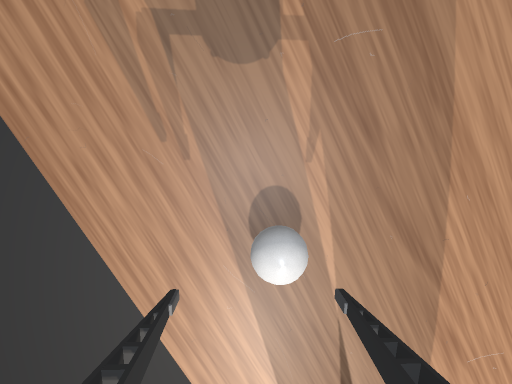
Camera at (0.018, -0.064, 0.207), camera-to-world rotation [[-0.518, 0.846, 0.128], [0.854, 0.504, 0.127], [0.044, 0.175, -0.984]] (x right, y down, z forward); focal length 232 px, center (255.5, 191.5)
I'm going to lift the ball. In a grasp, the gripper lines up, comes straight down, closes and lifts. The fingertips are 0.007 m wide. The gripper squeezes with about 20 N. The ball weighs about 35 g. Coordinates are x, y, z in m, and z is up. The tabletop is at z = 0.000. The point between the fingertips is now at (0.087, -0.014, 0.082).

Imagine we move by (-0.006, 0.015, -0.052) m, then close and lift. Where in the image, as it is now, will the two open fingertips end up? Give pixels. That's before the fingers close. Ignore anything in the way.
(217, 257) and (329, 257)

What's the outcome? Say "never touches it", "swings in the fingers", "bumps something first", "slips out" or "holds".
holds

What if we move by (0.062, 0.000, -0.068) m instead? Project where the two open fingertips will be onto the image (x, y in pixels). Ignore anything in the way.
(167, 303) and (269, 302)

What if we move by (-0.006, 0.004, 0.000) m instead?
(190, 288) and (345, 287)

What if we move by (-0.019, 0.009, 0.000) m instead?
(209, 275) and (365, 275)

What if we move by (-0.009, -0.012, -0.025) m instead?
(180, 253) and (314, 253)

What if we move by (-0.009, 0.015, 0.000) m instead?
(209, 293) and (362, 292)

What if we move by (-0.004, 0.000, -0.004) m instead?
(184, 284) and (336, 284)

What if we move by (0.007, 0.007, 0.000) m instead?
(184, 309) and (337, 308)
